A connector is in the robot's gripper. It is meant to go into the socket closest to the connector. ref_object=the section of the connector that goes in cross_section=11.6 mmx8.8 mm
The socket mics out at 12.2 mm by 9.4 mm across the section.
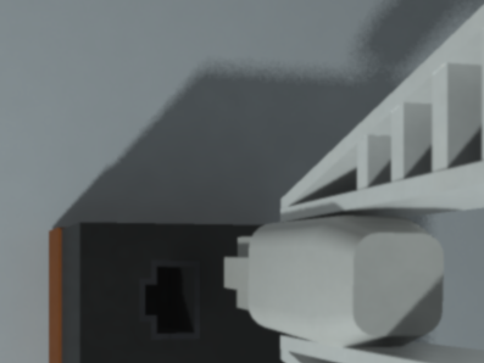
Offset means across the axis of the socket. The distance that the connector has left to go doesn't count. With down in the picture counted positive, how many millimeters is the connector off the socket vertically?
-5 mm
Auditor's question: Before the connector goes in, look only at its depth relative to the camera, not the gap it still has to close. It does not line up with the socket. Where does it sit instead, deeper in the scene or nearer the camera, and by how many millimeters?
Deeper in the scene, 10 mm
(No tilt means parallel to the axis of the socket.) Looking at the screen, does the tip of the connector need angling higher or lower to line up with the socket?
Lower
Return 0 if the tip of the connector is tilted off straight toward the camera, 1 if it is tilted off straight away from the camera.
1
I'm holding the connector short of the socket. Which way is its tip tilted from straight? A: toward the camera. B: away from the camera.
B
